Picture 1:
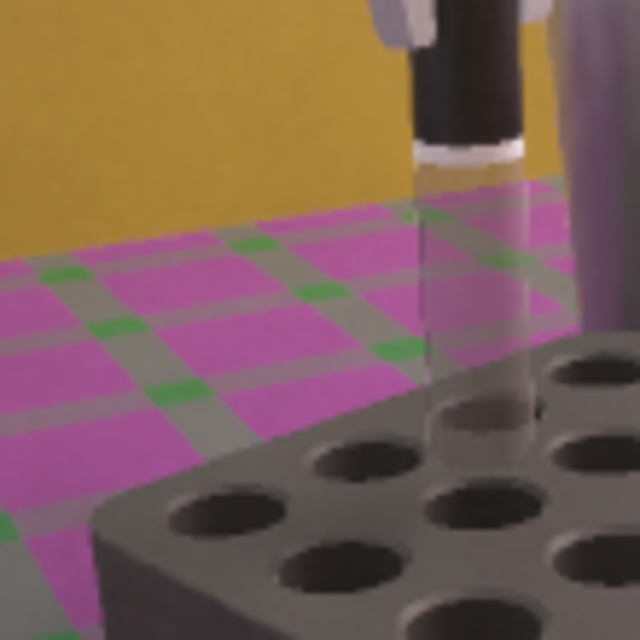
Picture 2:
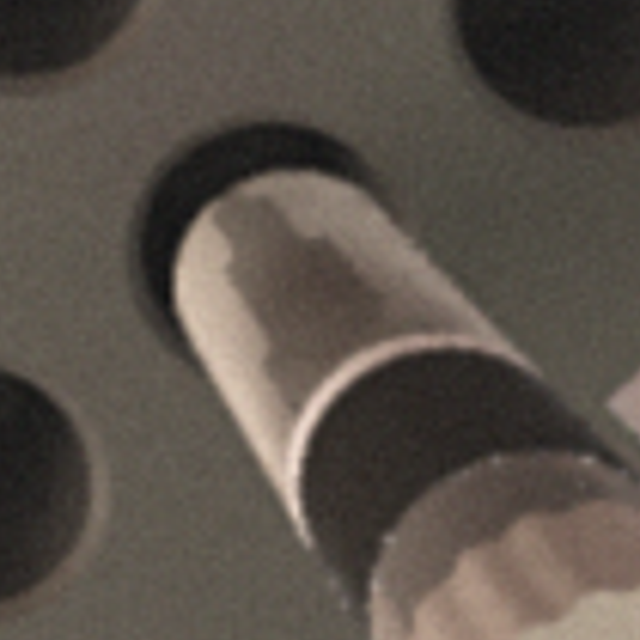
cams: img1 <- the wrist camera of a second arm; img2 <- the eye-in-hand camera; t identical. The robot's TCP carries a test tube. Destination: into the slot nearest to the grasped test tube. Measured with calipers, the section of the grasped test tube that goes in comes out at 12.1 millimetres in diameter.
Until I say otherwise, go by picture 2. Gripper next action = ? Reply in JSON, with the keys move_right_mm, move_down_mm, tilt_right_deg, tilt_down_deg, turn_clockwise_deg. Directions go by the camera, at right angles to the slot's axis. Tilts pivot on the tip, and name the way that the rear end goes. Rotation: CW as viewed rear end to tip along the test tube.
{"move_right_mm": 0.2, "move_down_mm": -0.2, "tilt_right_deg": 0, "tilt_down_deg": 0, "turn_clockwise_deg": 0}
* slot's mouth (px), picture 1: (482, 502)
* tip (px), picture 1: (481, 453)
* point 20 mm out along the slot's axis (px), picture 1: (474, 341)
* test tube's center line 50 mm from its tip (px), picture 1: (463, 16)
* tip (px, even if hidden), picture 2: (290, 280)
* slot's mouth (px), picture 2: (273, 251)
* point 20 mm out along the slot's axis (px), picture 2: (345, 342)
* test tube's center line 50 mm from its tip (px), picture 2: (518, 584)
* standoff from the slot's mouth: 6.2 mm
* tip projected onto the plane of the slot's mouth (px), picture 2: (269, 254)
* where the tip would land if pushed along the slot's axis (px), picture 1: (483, 501)

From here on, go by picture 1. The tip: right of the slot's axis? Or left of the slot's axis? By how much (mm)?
right, 0.2 mm

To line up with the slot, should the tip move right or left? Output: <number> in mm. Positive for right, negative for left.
-0.2
